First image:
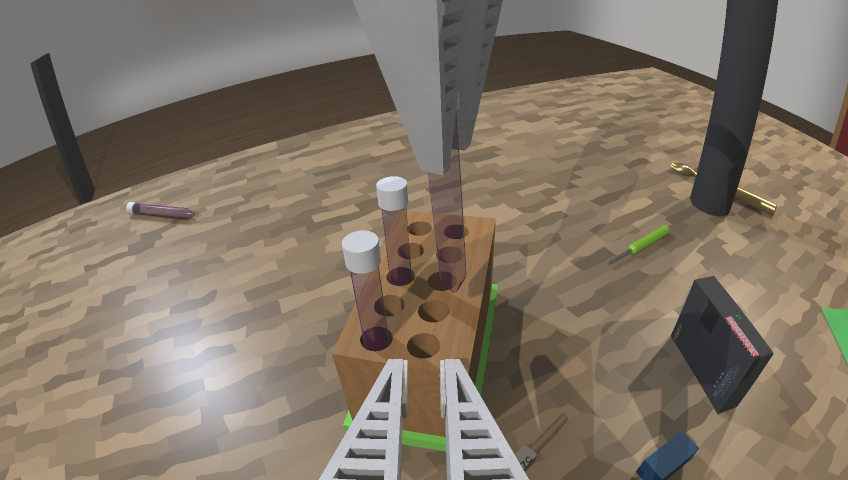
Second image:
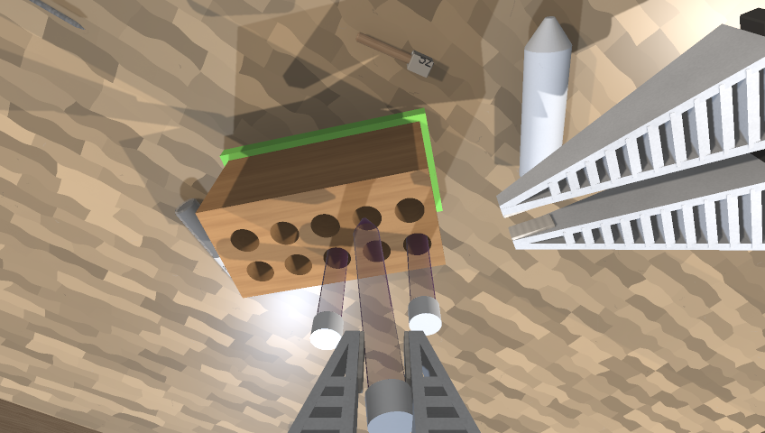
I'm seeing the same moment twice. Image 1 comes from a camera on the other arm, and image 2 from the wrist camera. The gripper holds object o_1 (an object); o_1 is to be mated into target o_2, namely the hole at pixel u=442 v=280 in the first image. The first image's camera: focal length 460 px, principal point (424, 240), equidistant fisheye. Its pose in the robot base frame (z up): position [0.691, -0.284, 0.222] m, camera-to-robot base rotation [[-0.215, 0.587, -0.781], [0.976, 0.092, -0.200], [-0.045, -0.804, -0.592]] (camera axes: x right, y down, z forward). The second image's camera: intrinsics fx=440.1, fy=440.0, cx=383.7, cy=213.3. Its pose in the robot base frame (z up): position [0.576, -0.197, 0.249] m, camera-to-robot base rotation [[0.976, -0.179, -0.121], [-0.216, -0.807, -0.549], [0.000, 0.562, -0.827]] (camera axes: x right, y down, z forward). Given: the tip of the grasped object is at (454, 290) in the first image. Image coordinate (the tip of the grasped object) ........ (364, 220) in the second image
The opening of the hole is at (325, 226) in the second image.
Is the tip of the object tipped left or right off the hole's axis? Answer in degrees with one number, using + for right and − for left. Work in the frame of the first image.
3
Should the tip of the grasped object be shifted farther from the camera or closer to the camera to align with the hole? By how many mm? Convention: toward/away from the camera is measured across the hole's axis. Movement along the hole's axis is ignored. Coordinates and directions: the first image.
farther, 25.4 mm
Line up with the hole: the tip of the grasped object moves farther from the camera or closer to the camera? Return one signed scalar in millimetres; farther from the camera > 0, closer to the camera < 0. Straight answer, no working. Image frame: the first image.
25.4
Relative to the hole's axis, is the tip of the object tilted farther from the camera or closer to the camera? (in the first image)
farther
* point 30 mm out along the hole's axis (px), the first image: (440, 233)
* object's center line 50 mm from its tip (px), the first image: (446, 201)
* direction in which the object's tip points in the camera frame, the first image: [0.10, 0.74, 0.67]
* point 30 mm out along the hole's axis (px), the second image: (318, 264)
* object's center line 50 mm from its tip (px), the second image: (375, 298)
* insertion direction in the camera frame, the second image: [0.00, -0.56, 0.83]
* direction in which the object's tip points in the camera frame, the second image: [-0.12, -0.56, 0.82]
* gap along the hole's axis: 16.6 mm
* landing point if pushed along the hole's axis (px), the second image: (365, 201)
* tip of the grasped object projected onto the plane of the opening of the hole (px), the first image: (454, 316)
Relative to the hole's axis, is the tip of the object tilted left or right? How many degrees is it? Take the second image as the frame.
left, 7 deg
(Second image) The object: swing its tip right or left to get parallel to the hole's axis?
right
